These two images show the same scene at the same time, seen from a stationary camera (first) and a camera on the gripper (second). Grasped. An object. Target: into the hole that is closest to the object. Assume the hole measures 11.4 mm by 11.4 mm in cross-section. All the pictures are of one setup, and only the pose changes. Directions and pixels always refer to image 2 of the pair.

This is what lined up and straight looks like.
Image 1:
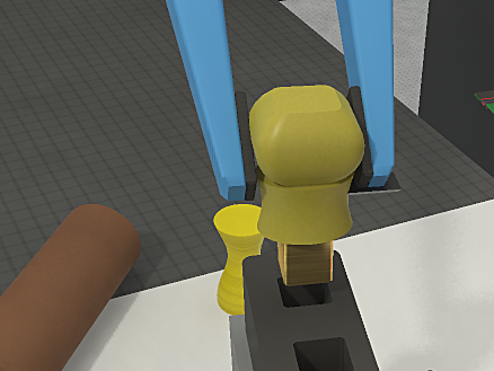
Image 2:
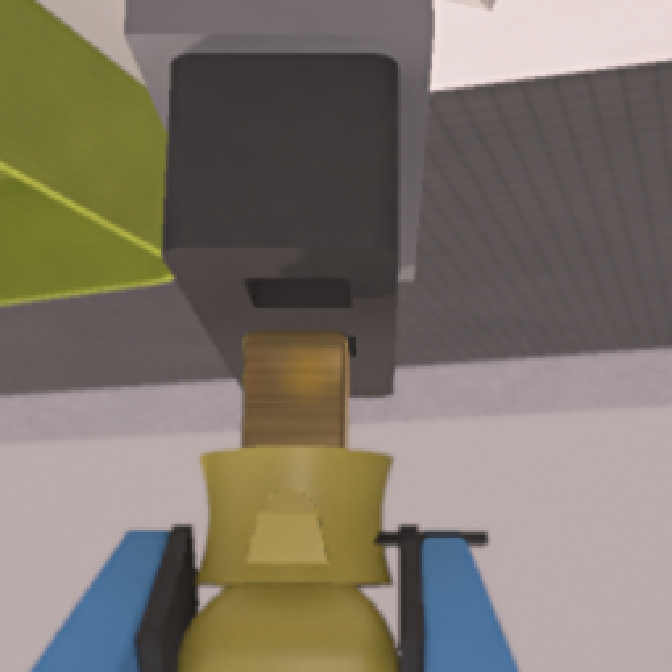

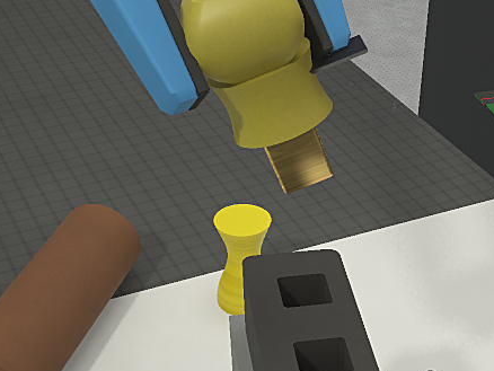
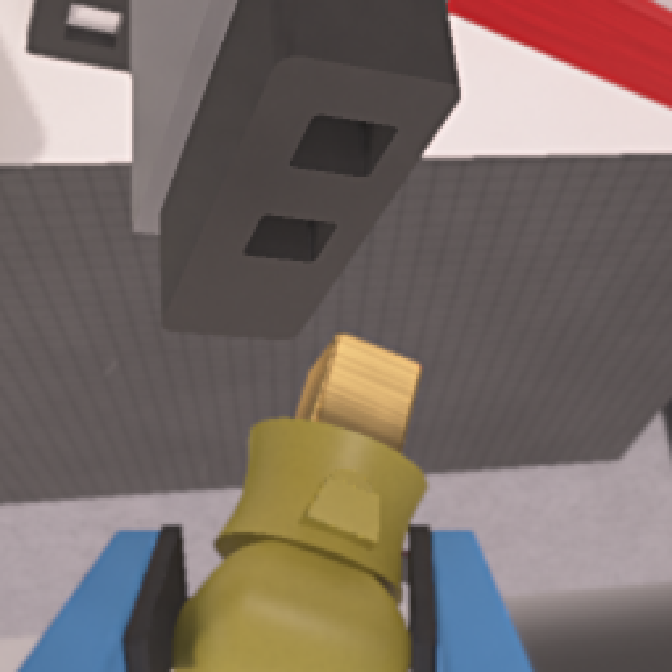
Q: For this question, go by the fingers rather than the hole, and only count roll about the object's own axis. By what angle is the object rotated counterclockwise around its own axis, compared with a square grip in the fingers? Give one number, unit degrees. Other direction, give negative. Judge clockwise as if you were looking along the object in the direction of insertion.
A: -22

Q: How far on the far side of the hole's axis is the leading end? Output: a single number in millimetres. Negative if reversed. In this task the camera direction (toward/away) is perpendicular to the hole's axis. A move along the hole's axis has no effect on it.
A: 0.0

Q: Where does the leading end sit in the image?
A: [365, 368]

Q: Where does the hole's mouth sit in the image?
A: [342, 147]

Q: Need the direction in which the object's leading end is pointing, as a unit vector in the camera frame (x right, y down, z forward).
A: [0.22, -0.82, 0.53]

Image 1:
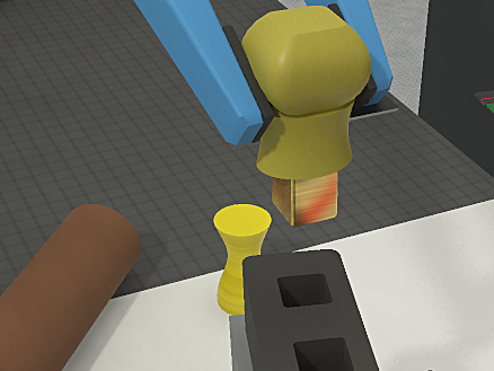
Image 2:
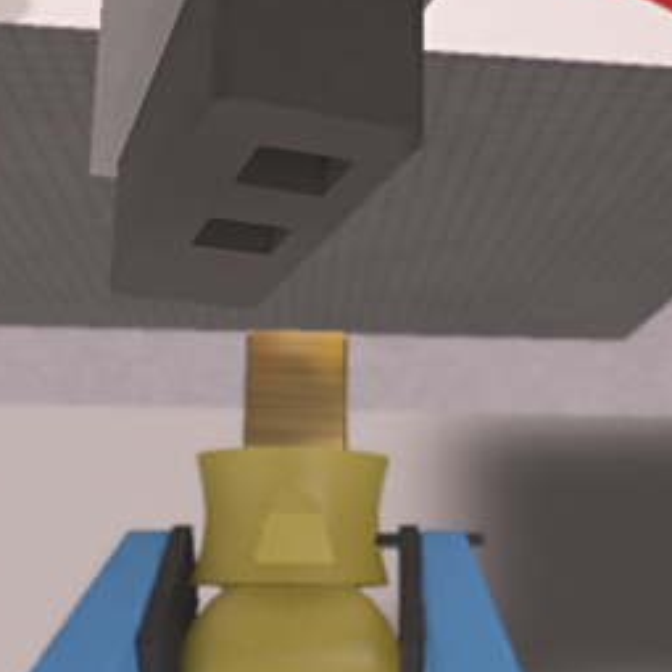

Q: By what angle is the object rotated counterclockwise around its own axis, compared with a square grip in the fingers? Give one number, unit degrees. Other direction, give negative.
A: -7

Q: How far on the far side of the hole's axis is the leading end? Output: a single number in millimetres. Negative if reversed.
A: -1.6

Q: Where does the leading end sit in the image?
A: [295, 343]

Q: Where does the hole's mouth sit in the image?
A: [293, 172]

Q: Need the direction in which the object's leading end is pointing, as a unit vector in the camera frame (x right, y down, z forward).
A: [0.00, -0.97, 0.23]
